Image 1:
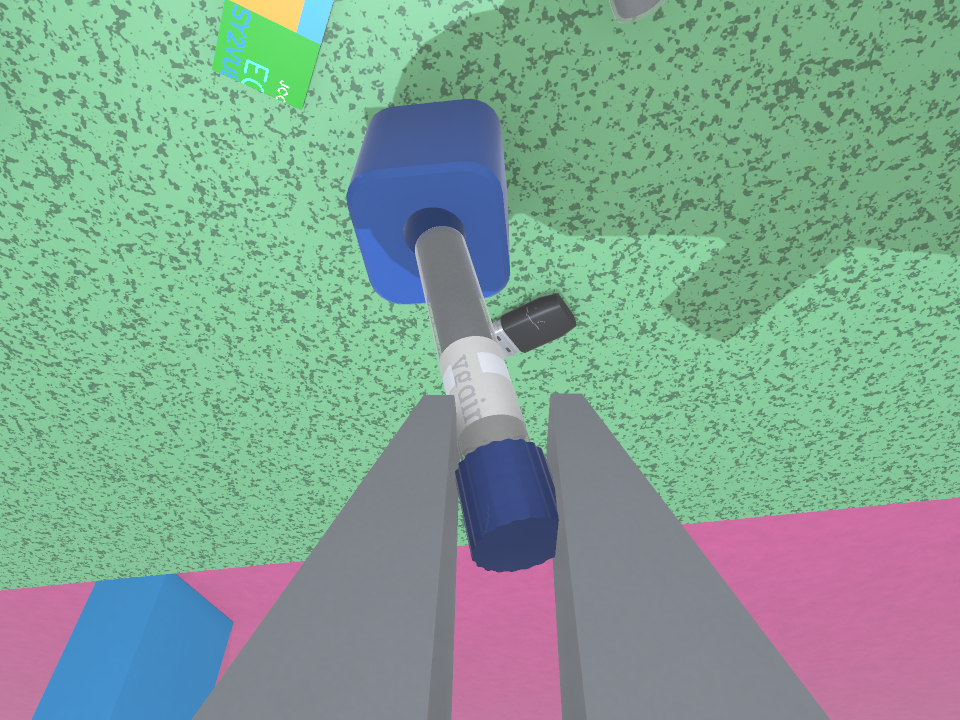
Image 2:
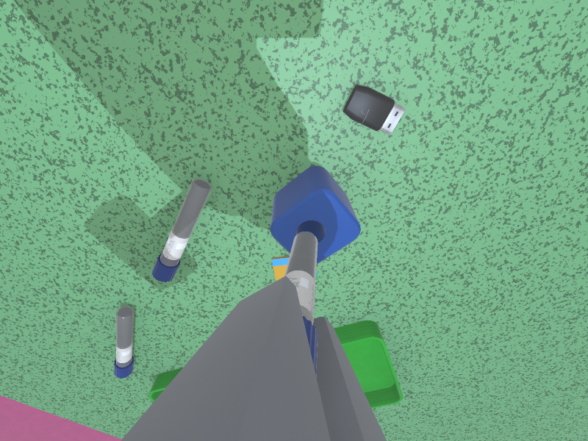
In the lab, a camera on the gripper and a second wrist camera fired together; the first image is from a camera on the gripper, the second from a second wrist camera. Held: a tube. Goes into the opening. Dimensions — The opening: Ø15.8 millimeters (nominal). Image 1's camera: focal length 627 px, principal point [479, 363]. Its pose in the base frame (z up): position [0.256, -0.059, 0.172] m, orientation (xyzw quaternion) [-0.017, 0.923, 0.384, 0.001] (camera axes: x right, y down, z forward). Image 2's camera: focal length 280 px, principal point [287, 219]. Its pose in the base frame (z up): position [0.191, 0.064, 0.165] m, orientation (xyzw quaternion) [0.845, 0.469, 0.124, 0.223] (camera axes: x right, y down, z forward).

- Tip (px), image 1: [439, 246]
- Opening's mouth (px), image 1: [434, 234]
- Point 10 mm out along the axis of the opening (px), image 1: [431, 258]
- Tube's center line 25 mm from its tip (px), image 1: [457, 312]
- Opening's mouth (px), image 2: [310, 233]
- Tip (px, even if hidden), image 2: [305, 241]
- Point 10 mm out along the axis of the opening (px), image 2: [312, 243]
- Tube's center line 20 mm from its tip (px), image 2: [302, 260]
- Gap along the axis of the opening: 9 mm
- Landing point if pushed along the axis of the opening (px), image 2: [304, 232]
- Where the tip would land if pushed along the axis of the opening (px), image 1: [442, 226]
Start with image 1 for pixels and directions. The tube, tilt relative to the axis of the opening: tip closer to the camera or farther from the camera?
Farther
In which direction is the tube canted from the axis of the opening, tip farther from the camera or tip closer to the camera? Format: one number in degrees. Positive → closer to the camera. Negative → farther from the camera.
-2
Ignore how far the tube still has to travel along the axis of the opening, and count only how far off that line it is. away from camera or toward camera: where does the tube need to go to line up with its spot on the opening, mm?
away from camera, 3 mm
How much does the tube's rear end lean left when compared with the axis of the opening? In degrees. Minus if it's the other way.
-12
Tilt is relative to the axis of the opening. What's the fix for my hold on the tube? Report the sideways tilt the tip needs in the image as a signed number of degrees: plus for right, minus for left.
12°
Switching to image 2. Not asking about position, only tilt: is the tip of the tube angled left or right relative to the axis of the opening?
Right
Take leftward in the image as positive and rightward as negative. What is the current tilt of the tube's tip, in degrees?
-6°
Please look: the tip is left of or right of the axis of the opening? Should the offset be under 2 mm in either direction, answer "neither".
Left
